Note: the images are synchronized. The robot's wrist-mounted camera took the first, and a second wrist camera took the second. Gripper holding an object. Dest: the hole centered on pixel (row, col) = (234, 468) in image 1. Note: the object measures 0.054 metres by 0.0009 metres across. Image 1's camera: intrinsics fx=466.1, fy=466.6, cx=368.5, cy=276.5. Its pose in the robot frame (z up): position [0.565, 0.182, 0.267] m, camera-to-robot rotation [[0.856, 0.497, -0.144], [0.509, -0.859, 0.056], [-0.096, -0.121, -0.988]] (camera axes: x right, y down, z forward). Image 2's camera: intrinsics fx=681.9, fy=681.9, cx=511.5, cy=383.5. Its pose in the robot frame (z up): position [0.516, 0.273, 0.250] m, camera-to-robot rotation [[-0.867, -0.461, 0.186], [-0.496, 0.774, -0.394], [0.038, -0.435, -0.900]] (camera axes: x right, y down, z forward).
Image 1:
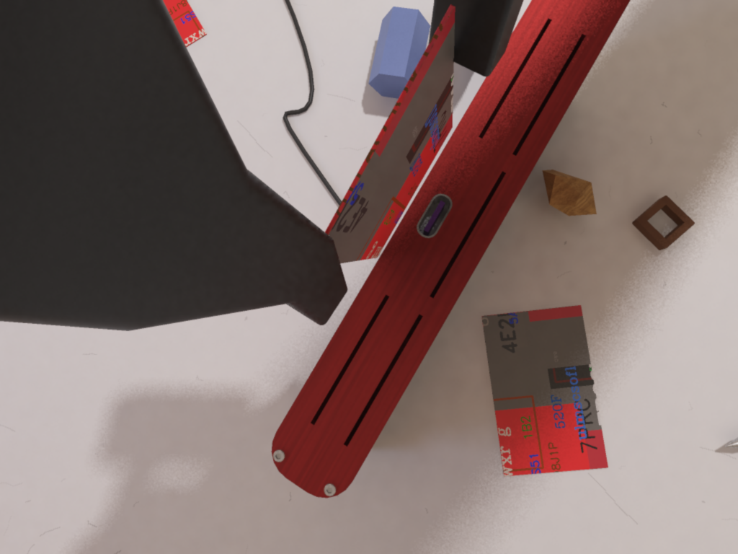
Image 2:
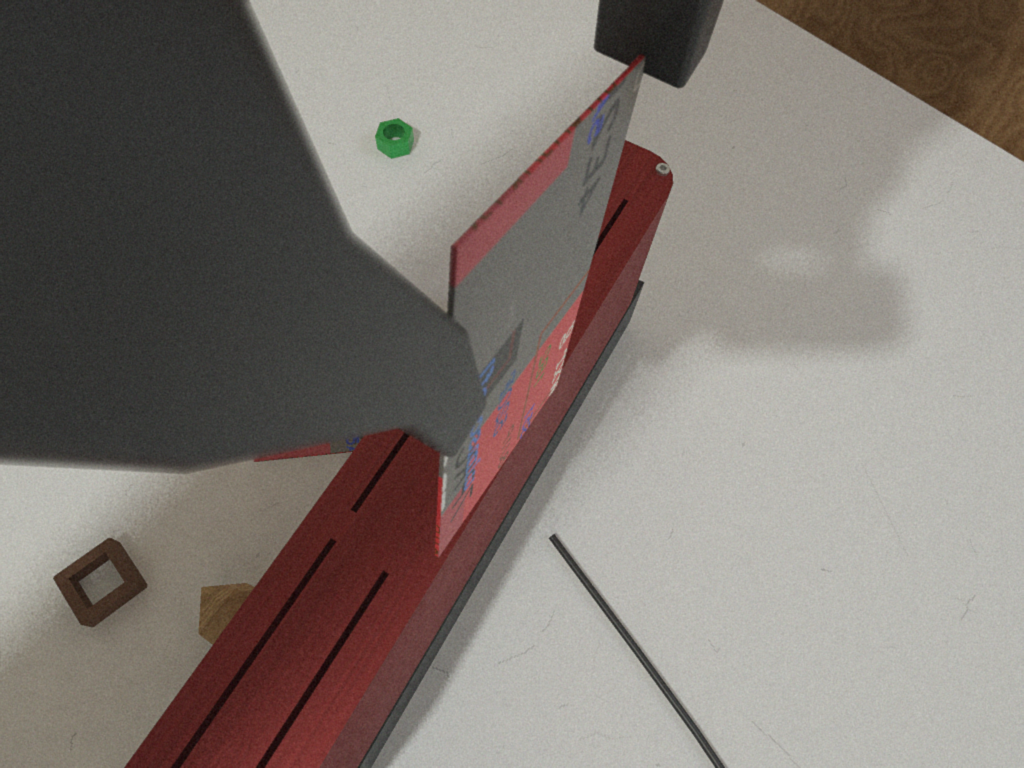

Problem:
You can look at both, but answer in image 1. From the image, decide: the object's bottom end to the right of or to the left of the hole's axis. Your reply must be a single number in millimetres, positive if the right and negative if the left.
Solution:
-20.3

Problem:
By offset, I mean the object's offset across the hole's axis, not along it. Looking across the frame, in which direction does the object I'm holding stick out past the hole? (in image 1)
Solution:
To the left.

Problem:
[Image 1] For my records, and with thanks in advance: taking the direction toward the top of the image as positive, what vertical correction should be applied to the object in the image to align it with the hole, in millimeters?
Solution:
-14.1 mm

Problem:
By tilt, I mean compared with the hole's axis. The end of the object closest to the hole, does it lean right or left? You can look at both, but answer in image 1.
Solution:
It leans right.

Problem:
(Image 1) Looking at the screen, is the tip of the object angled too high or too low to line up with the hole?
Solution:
Too high

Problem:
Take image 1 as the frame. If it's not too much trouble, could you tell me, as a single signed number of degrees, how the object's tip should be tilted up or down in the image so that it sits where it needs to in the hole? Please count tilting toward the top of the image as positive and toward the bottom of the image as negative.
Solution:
-11°

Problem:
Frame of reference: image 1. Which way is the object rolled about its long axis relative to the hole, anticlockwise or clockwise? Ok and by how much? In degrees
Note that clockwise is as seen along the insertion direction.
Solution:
clockwise, 1 deg
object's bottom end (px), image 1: [413, 193]
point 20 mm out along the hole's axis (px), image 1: [475, 221]
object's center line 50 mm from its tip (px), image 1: [398, 172]
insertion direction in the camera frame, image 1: [0.10, 0.12, 0.99]
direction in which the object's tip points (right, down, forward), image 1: [0.17, -0.06, 0.98]
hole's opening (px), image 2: [418, 417]
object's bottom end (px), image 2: [501, 462]
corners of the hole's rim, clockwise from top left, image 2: [471, 335], [476, 338], [358, 510], [352, 507]
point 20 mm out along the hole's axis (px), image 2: [410, 382]
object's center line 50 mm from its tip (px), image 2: [530, 317]
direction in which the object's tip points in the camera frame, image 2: [-0.11, 0.59, 0.80]
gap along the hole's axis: 6.8 mm
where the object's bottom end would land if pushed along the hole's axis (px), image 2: [501, 472]
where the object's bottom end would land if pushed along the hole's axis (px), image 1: [413, 198]
